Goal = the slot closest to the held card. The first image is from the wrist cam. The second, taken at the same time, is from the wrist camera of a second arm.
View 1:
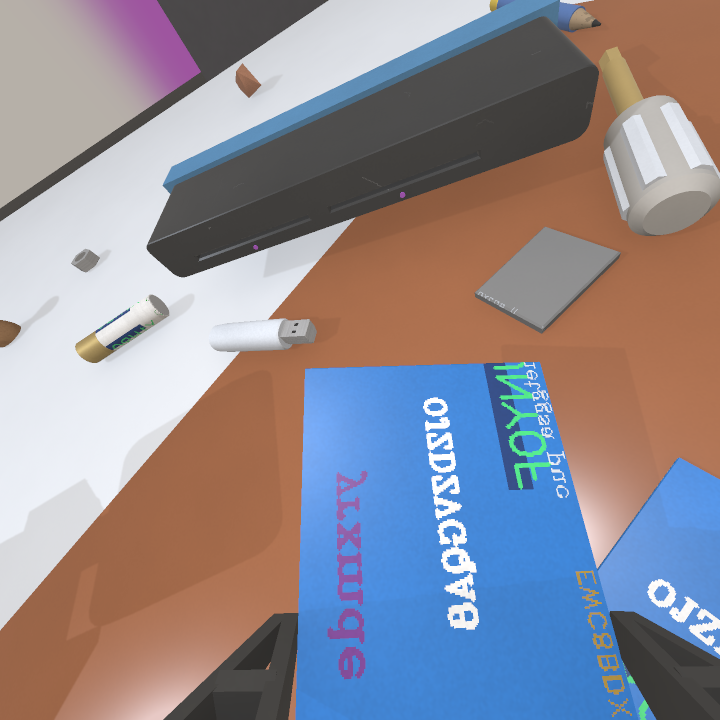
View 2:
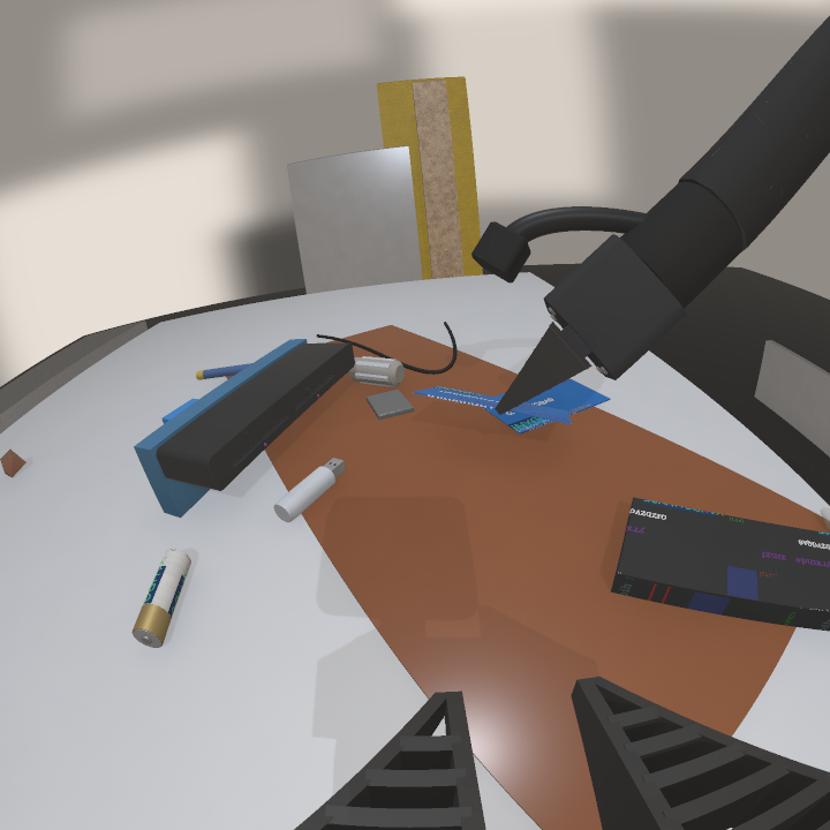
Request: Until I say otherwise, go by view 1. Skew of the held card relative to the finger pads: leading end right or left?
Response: left
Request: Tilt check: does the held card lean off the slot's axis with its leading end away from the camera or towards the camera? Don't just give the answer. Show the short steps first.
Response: If it were straight, the held card would be seen about 60° from end-on
It's seen about 68° from end-on
Its rear end leans 68 - 60 = 8° away from the camera, so its leading end points towards the camera
Answer: towards
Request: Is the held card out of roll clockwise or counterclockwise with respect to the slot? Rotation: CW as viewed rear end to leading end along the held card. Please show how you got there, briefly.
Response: Across its leading end, its midline runs from [311, 368] to [532, 362]
Matched to the slot, that would run from [322, 382] to [546, 344]
So it's rolled about 21° clockwise
Answer: clockwise
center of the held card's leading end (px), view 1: [423, 365]
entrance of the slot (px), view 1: [399, 183]
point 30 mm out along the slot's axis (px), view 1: [407, 239]
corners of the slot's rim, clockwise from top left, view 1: [331, 207], [476, 153], [476, 157], [332, 210]
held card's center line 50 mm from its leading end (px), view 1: [456, 634]
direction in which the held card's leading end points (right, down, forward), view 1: [-0.04, -0.92, 0.39]
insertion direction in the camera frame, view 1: [-0.02, -0.86, 0.52]
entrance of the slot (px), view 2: [316, 389]
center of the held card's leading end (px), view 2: [426, 389]
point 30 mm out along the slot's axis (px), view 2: [356, 391]
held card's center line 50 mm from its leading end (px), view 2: [508, 405]
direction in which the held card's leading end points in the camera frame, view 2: [-0.94, -0.19, 0.28]
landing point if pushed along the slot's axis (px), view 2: [315, 385]
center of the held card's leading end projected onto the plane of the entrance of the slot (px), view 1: [396, 175]
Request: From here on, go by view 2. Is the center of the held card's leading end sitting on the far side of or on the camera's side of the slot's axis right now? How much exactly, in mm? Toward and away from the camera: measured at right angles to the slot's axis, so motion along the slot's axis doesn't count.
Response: camera's side, 1.6 mm
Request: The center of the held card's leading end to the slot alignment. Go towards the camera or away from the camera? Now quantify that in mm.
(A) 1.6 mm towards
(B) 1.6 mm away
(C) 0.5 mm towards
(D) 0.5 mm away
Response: B
